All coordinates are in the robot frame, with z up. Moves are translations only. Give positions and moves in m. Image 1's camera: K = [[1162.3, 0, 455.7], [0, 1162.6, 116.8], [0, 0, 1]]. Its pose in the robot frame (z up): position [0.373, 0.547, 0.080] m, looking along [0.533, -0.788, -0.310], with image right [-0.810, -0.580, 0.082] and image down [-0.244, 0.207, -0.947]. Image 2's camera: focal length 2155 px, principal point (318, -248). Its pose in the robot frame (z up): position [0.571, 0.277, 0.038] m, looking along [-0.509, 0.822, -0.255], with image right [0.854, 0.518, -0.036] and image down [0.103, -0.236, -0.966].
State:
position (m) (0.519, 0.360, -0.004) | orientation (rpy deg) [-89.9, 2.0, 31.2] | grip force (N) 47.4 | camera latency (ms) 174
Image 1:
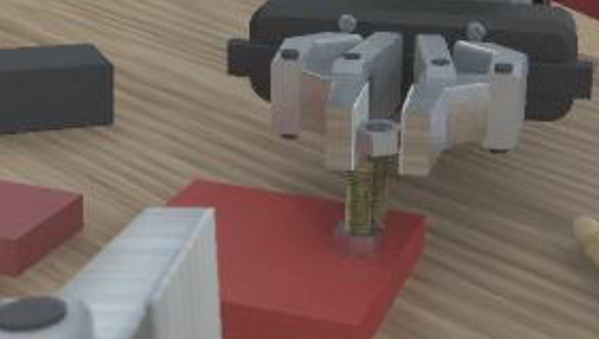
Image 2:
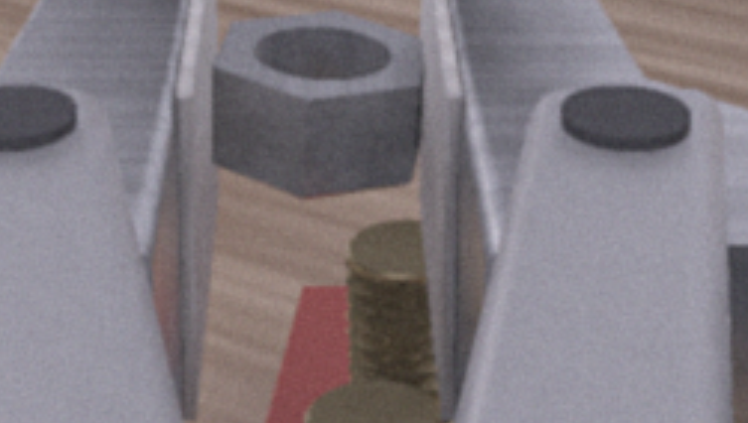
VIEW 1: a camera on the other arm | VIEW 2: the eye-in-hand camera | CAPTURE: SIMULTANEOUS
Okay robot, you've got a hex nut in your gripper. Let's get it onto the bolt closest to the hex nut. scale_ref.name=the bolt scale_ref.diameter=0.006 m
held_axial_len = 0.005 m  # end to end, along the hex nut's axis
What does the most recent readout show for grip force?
47.4 N
